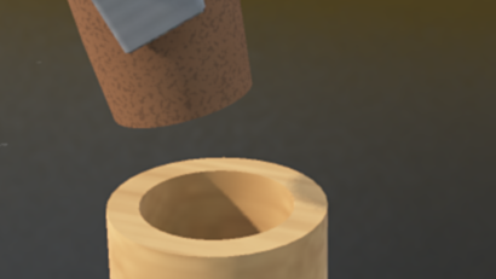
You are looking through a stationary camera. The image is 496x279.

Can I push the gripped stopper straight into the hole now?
Not yet. Tilt the gripped stopper's back end 12.6 degrees to the right and 3.5 degrees toward the viewer, pivoting on its leading end. Shift the gripped stopper 0.60 cm to the right and 0.13 cm away from the viewer. Then slide it straight in.
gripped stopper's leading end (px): (182, 99)
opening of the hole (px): (216, 203)
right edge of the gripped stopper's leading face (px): (251, 81)
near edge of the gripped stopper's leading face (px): (181, 122)
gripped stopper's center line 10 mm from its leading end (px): (169, 50)
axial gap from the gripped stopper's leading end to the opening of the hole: 2.31 cm
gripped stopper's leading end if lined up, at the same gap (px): (213, 95)
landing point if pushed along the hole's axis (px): (186, 207)
